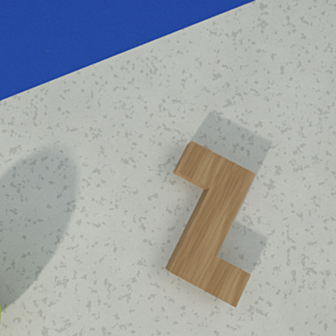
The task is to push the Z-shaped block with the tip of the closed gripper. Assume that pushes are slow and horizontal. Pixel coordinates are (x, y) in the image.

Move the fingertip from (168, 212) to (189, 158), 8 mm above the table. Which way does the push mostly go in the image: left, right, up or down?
up

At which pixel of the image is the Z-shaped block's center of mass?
(210, 221)

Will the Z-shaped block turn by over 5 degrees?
Yes
